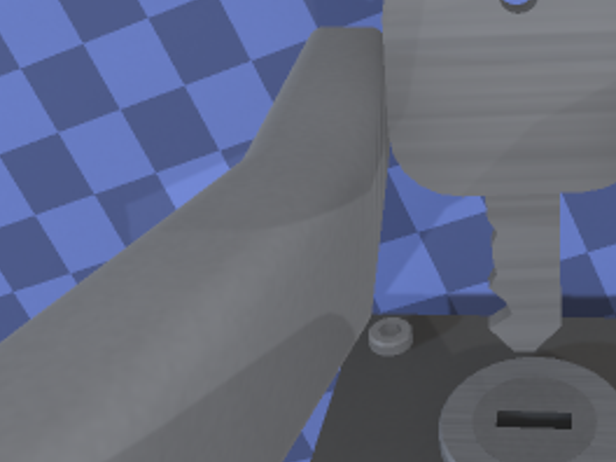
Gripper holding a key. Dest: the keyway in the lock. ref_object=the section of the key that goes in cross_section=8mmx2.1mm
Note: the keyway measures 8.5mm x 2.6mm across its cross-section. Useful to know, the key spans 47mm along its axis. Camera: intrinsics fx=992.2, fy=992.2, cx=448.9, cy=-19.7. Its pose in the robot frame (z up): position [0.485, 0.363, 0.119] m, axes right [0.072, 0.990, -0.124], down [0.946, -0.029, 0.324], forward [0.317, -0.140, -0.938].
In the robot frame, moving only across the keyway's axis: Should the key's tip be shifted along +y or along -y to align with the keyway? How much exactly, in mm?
0.8 mm +y
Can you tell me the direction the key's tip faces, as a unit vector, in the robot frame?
[1.00, -0.03, 0.06]
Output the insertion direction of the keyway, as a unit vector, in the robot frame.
[1.00, 0.00, 0.00]
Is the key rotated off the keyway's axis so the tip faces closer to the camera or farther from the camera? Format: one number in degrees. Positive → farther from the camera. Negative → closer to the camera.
-3
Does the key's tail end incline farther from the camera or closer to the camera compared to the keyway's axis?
Farther
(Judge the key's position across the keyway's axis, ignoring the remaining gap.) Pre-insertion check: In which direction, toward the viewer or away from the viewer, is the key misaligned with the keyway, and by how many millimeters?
Away from the viewer, 1.9 mm
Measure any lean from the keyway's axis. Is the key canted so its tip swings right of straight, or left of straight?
Left
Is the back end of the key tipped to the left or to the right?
right
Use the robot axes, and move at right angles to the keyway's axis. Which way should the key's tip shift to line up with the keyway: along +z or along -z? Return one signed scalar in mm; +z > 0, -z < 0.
1.8
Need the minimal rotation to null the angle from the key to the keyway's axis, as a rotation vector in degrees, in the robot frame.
[0, 3, 2]
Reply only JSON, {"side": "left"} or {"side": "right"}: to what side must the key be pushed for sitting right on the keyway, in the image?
{"side": "right"}
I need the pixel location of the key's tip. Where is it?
(524, 344)
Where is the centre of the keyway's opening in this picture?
(534, 419)
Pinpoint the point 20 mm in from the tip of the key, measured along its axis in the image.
(521, 182)
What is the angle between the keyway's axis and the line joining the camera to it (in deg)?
47
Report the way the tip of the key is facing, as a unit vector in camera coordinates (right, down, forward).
[0.04, 0.96, 0.27]
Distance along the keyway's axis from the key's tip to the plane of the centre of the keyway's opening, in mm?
8.7 mm
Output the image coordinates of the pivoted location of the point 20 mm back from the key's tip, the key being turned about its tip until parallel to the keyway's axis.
(514, 187)
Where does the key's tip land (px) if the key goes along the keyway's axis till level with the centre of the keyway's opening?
(527, 408)
